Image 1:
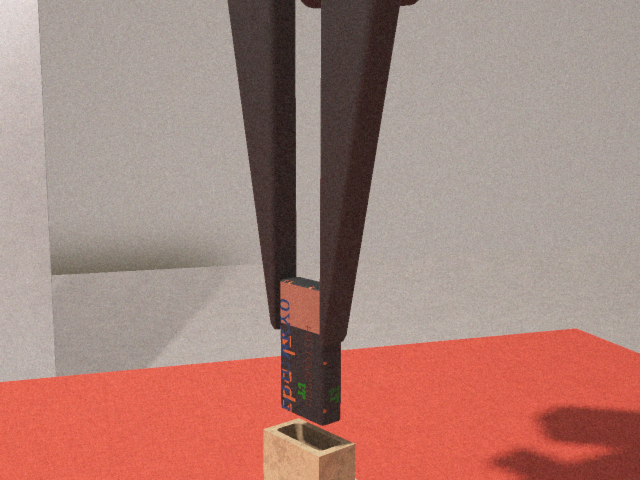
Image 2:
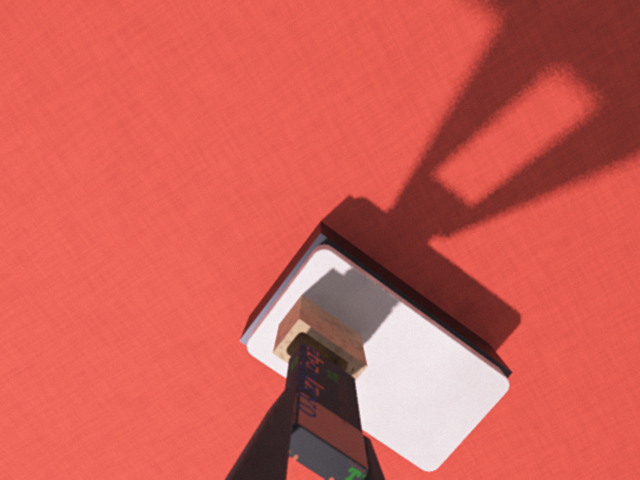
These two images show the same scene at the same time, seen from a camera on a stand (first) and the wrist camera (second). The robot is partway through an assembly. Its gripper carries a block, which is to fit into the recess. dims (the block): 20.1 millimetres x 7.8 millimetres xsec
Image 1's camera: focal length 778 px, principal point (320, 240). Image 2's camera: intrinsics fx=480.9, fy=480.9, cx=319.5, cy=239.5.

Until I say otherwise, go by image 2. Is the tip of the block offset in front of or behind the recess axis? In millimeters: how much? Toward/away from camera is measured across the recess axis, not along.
in front, 0.2 mm

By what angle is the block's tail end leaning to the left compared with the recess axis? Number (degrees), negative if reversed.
0
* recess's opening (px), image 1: (308, 436)
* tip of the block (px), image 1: (310, 413)
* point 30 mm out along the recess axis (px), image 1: (308, 339)
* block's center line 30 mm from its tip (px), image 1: (310, 316)
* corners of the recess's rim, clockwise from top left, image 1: (274, 429), (297, 422), (343, 443), (320, 451)
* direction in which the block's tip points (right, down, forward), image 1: [0.00, 0.99, 0.15]
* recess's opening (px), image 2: (320, 359)
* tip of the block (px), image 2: (322, 370)
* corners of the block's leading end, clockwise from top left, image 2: (302, 341), (357, 378), (341, 398), (286, 361)
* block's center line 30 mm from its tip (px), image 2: (322, 432)
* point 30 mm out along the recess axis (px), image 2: (320, 415)
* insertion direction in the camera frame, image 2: [0.00, -0.21, 0.98]
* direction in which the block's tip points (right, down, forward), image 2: [0.00, -0.22, 0.98]
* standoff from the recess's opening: 7.0 mm
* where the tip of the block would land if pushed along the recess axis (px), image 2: (321, 359)
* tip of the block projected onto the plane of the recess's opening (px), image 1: (310, 436)

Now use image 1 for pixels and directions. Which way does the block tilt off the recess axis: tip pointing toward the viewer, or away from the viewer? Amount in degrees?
0 degrees
